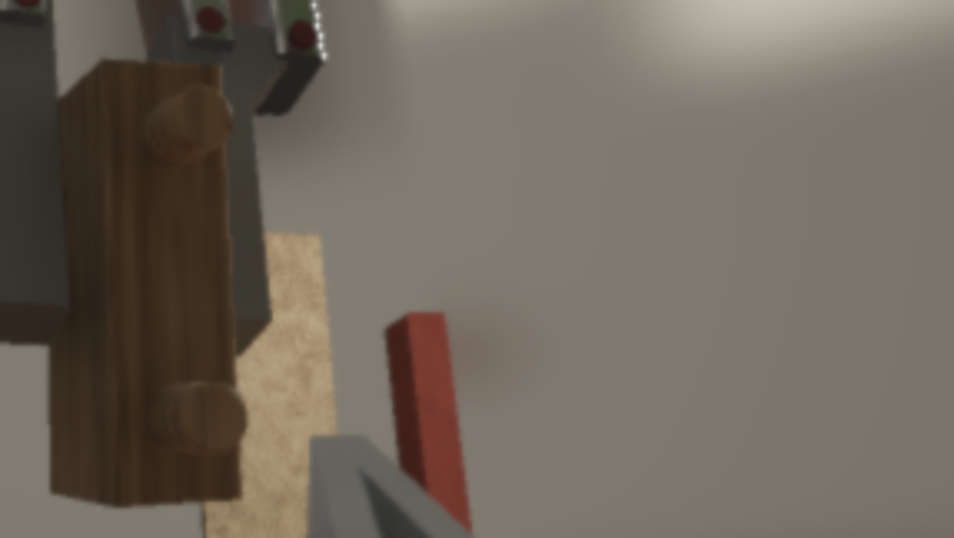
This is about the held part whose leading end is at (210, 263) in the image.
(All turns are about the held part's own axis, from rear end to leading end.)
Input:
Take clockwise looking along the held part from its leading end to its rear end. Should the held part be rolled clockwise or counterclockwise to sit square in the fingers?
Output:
Clockwise
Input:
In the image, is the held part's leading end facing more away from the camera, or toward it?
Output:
Toward
